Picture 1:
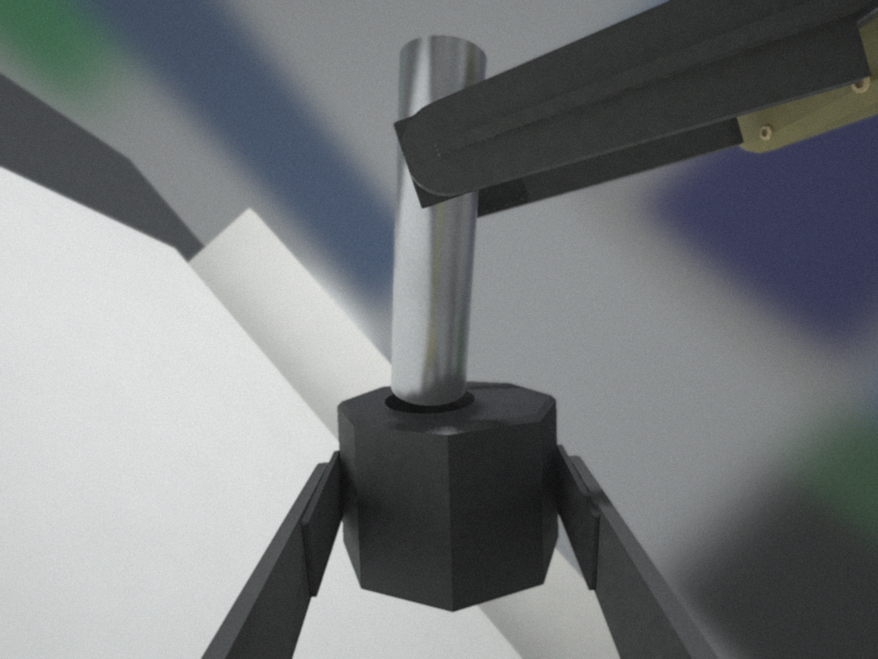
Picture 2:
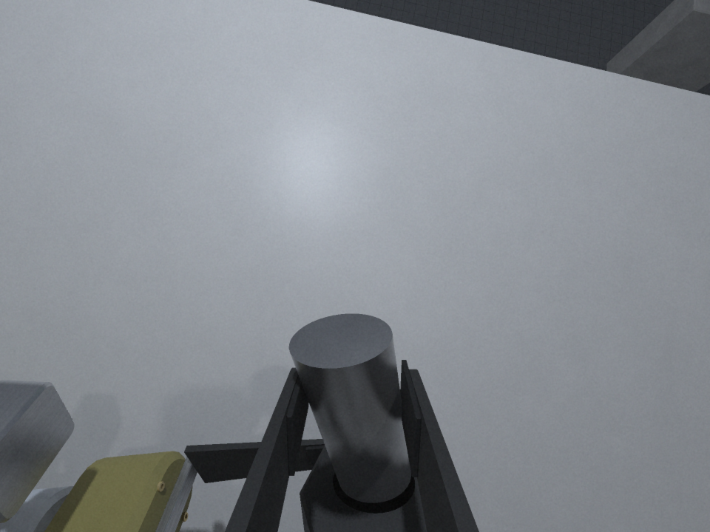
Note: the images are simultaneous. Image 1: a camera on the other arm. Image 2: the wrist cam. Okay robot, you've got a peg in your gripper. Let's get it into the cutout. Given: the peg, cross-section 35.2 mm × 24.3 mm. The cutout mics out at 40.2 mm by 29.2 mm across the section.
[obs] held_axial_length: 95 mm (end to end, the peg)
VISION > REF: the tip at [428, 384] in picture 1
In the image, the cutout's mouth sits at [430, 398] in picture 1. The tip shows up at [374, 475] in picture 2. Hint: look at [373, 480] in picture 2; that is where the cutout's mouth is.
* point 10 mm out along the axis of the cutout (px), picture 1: [429, 367]
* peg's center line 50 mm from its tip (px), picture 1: [435, 226]
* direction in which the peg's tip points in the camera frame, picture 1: [-0.05, 0.97, 0.22]
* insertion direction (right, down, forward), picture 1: [0.03, 1.00, 0.06]
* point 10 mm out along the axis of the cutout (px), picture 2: [374, 469]
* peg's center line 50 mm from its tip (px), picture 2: [359, 415]
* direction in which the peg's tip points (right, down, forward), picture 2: [0.15, 0.81, 0.57]
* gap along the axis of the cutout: 4 mm
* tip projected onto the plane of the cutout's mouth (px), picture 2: [374, 480]
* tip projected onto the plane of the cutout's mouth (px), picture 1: [429, 398]

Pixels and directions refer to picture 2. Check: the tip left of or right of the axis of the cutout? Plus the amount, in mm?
0 mm

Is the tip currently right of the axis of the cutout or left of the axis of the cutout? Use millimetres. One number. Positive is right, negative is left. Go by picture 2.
0

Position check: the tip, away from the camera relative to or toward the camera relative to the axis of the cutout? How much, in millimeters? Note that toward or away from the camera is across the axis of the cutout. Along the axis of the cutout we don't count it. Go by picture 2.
0 mm

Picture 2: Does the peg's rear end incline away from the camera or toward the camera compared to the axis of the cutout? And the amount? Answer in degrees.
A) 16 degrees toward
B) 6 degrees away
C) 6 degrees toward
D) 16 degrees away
C

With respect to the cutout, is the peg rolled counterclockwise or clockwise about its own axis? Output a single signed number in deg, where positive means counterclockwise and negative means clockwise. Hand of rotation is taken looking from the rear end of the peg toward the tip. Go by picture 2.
0

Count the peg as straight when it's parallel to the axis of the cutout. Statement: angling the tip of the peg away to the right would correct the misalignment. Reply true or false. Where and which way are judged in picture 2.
false

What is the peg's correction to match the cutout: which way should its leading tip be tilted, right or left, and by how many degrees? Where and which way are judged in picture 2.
Left, 9 degrees

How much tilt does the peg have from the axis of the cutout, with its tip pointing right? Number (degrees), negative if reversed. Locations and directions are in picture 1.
-4

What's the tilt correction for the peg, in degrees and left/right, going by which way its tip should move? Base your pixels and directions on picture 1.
4° right
